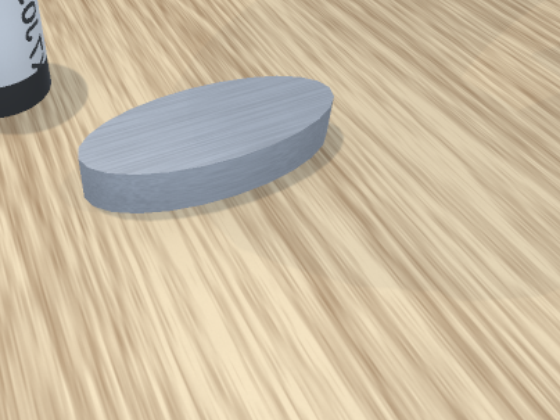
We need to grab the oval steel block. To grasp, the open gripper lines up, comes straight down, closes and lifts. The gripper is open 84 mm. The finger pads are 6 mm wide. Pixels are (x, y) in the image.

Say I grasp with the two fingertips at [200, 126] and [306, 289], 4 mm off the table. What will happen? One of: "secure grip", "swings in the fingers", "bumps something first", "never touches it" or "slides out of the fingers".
bumps something first
